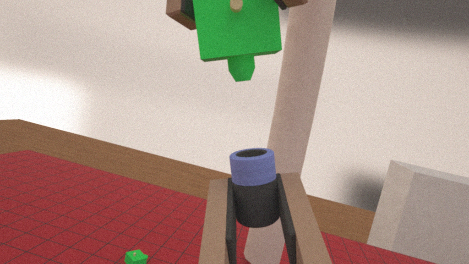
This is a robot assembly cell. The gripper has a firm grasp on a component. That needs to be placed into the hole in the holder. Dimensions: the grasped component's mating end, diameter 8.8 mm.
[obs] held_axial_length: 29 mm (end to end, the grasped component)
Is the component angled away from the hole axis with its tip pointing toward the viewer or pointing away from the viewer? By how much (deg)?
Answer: 0°
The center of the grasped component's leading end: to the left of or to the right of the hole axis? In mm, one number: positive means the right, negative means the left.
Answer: -0.2
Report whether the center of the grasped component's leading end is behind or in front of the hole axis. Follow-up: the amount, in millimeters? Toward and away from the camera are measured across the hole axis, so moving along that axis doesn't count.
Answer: 0.4 mm in front
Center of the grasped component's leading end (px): (243, 81)
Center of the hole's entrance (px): (251, 153)
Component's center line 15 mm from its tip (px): (238, 33)
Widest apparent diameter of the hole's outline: 29 px
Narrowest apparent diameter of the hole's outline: 7 px
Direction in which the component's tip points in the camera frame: [0.11, 0.98, 0.17]
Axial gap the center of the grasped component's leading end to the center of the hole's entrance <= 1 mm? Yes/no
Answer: No
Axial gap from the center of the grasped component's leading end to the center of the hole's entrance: 24.4 mm
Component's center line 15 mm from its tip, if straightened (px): (238, 33)
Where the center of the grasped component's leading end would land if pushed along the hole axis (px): (250, 153)
